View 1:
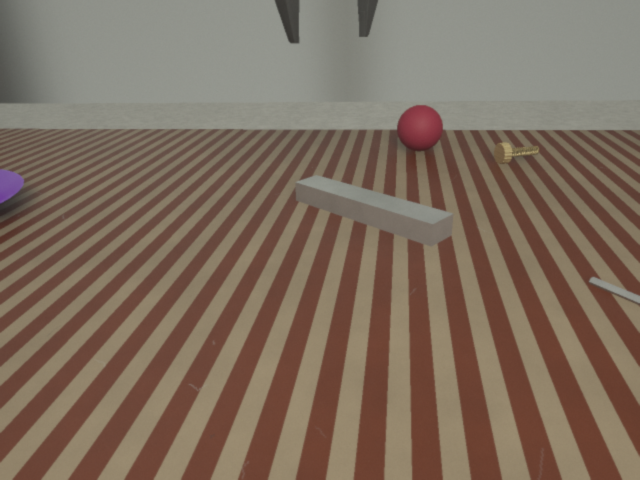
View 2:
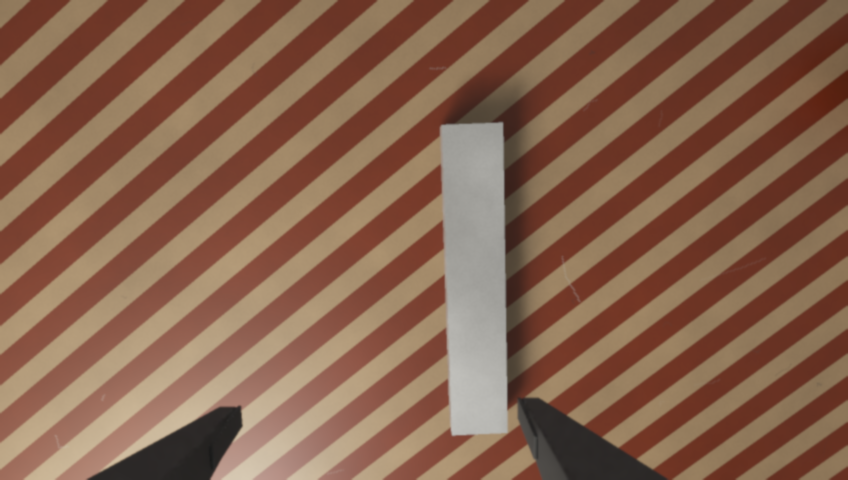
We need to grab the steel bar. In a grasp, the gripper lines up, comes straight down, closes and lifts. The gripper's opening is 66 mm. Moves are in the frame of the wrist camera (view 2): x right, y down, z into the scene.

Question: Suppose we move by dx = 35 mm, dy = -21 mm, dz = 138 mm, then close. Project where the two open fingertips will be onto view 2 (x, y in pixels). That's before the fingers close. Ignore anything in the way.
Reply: [408, 282] and [538, 278]

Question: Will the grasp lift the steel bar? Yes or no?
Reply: Yes

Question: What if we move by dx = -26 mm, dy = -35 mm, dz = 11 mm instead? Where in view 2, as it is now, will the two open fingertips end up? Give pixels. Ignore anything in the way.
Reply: [157, 267] and [410, 260]

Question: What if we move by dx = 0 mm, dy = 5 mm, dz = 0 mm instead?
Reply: [242, 436] and [517, 428]
